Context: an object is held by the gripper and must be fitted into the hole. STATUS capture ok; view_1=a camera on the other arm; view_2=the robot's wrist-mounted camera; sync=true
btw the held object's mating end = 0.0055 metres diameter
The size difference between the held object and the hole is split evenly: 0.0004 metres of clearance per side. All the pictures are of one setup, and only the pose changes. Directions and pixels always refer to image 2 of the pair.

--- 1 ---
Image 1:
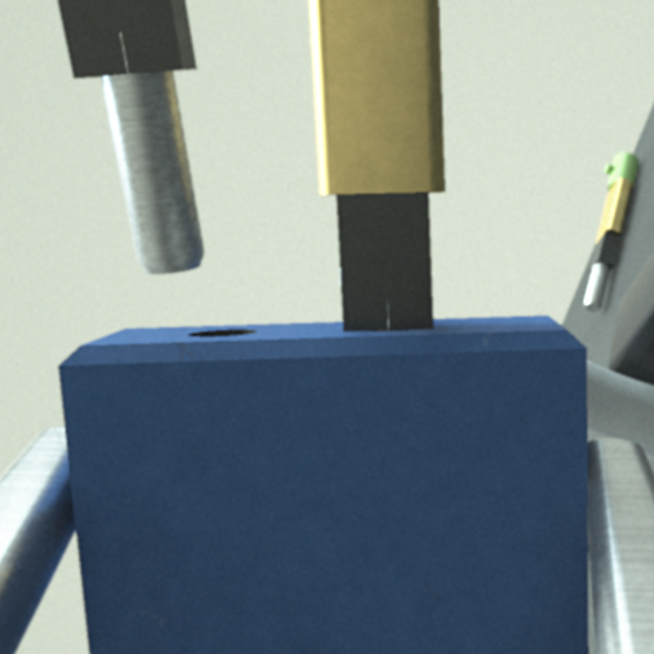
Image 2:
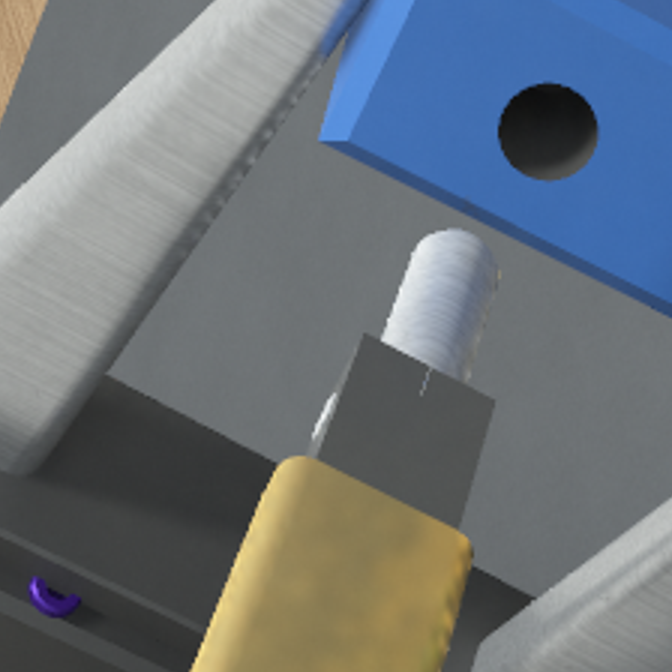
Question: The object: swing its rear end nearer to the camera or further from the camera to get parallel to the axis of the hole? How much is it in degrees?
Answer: nearer, 6 deg
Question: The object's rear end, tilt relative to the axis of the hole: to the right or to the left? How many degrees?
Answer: left, 6 deg
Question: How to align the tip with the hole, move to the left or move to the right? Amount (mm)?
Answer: right, 5 mm
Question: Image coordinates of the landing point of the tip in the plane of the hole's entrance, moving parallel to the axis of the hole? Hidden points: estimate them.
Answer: (463, 220)
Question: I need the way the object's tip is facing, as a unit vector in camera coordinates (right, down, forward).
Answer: [0.15, -0.69, 0.71]

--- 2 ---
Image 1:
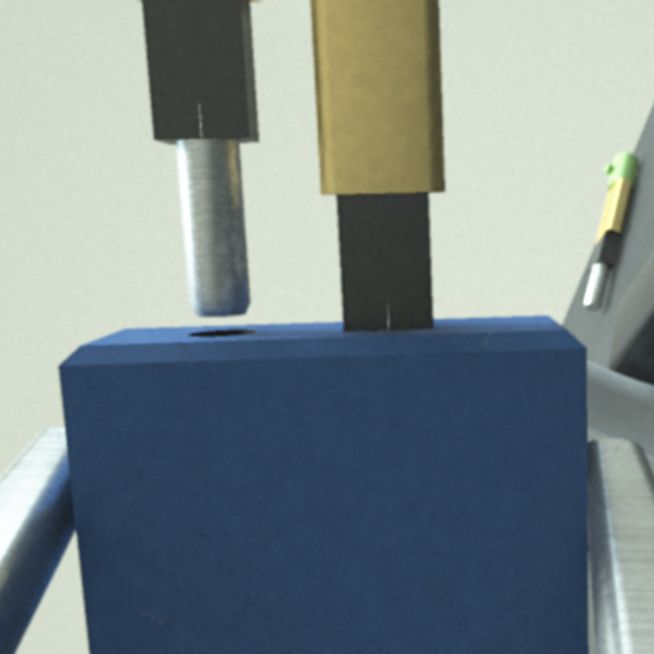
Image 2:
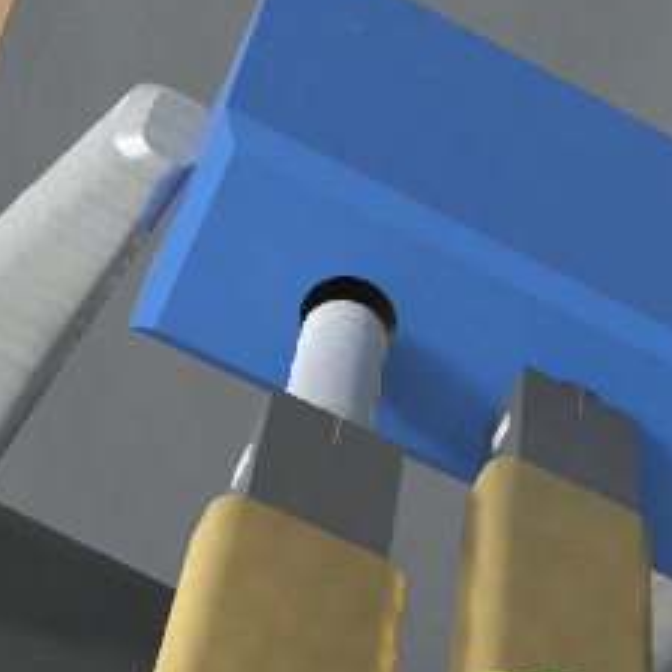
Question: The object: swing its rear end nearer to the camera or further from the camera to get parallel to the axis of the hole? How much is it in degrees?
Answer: 0 deg
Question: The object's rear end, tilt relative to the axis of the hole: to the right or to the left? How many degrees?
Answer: 0 deg
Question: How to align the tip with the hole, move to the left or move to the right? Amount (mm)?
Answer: 0 mm
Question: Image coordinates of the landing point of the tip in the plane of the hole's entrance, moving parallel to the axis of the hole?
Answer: (348, 321)
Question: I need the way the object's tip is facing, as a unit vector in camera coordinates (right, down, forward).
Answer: [0.03, -0.62, 0.78]

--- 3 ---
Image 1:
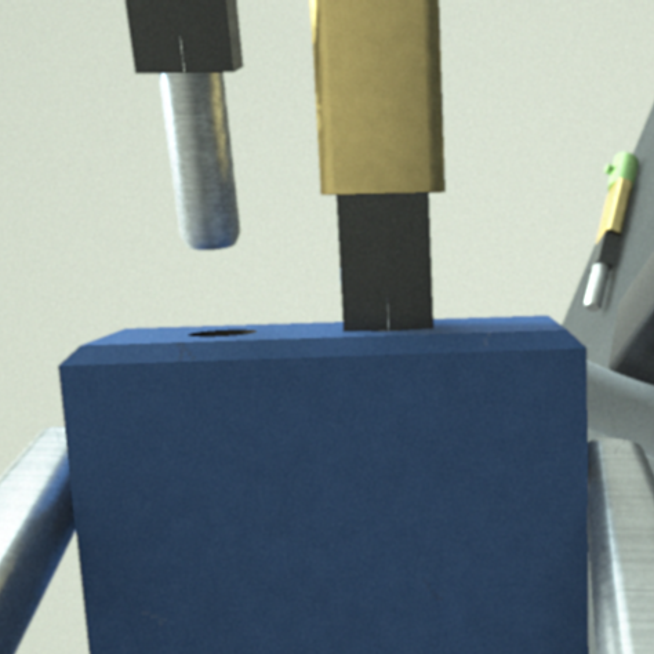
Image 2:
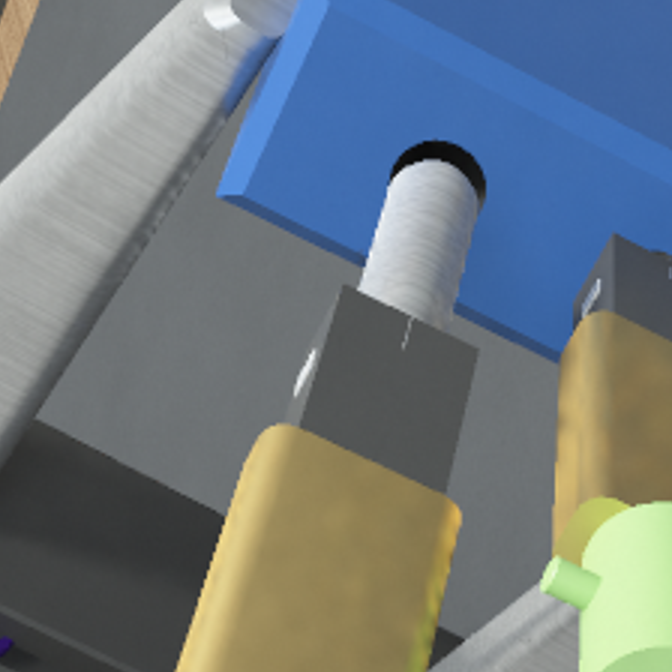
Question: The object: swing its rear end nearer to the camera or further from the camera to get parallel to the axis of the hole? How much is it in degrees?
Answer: nearer, 13 deg
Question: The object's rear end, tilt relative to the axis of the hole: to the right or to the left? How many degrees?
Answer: left, 4 deg
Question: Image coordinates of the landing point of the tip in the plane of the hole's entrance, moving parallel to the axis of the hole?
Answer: (443, 144)
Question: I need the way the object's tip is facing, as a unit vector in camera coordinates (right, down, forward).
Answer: [0.13, -0.75, 0.65]
